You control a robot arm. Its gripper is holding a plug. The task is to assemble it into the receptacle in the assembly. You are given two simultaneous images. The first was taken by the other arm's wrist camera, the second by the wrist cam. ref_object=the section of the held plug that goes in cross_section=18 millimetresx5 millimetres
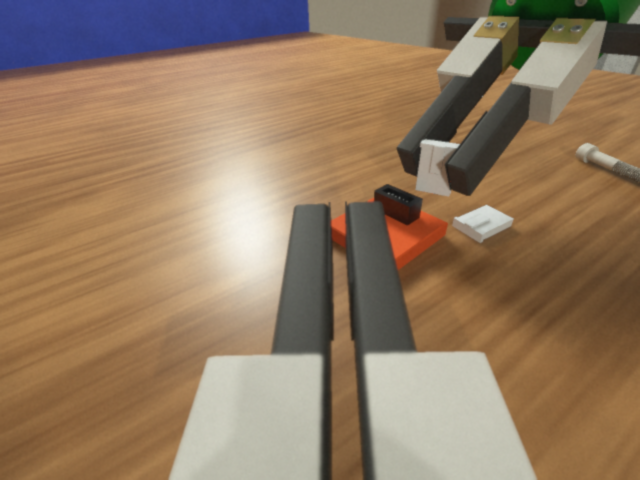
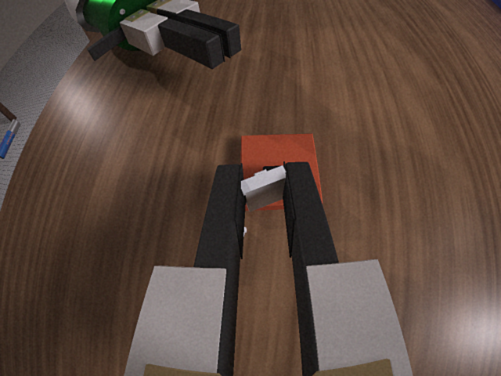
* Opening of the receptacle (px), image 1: [398, 194]
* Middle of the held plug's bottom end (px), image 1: [433, 191]
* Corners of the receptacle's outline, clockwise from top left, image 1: [381, 190], [388, 187], [415, 198], [408, 202]
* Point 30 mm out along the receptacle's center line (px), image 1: [403, 142]
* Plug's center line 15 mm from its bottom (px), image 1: [437, 166]
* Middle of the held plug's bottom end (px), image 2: [264, 201]
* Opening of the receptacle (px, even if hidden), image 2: [286, 175]
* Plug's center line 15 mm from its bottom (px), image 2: [263, 190]
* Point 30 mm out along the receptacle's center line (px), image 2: [290, 144]
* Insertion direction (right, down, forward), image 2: [0.06, 0.38, 0.92]
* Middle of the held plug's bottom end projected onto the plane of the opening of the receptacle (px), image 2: [264, 202]
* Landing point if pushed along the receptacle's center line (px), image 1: [432, 192]

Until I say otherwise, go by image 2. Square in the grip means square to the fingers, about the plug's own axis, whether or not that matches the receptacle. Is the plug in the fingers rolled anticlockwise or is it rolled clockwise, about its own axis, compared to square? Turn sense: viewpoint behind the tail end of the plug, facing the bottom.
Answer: Anticlockwise

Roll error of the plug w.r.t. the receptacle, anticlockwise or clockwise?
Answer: Anticlockwise

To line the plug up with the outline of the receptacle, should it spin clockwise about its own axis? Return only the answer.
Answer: Yes

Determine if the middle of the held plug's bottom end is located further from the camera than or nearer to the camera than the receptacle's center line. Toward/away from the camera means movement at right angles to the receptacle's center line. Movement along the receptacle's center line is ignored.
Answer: Nearer

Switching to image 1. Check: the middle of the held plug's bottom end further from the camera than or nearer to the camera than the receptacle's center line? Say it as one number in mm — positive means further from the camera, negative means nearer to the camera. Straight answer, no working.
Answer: 5.9

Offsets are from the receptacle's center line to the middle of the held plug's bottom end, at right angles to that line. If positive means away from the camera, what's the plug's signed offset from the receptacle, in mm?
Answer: +5.9 mm
